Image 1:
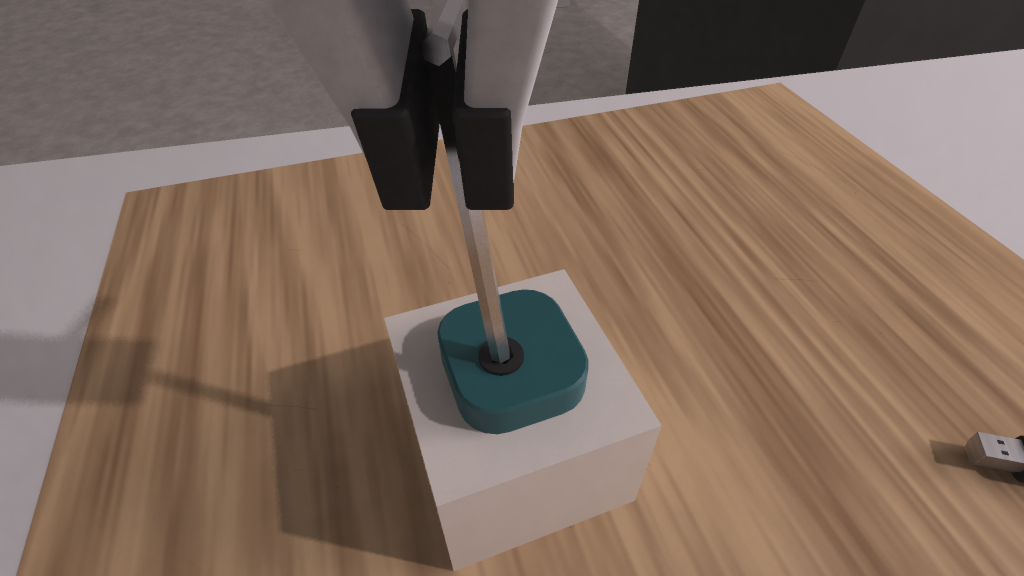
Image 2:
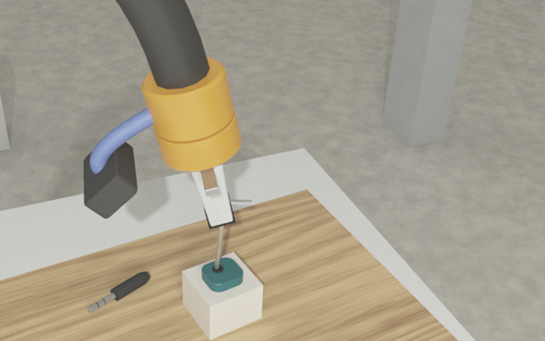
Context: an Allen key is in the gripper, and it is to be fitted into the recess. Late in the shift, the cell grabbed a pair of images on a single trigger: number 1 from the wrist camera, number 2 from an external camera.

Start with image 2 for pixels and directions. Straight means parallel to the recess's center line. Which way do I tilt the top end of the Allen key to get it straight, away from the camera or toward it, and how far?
Toward the camera, 8 degrees

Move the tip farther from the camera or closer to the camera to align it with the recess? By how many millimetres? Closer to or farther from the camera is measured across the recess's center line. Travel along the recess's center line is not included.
0.1 mm farther

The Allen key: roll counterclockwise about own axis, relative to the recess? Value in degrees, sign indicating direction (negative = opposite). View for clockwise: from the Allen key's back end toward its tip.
-21

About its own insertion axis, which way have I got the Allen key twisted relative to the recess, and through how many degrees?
Clockwise, through 21 degrees.
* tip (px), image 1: (500, 356)
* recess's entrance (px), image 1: (501, 354)
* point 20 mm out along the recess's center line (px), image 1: (498, 296)
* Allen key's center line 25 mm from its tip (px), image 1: (484, 273)
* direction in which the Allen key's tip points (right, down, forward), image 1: [0.12, 0.76, 0.64]
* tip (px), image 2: (216, 268)
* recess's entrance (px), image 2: (217, 268)
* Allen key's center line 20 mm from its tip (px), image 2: (218, 249)
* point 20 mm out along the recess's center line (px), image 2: (217, 251)
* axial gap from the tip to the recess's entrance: 0.5 mm
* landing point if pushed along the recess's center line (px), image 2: (216, 268)
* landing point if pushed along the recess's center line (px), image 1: (500, 357)

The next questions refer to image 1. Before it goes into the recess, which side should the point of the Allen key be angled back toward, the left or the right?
It should be angled back toward the left.

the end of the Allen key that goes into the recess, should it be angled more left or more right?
left

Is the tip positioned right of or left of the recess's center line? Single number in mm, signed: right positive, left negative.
-0.1
